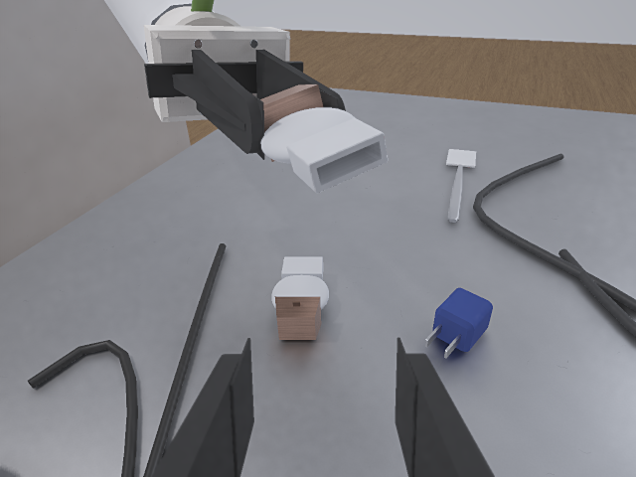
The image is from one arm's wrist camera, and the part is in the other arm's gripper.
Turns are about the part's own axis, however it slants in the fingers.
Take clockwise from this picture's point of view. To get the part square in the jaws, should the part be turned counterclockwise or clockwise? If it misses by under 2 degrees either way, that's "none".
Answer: clockwise
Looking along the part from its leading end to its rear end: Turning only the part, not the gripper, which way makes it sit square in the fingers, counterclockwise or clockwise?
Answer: clockwise
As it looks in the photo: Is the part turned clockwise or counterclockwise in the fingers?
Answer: counterclockwise
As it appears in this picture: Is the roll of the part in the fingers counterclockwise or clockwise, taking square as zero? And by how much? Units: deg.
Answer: 17 degrees counterclockwise
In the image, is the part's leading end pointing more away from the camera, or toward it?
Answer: toward
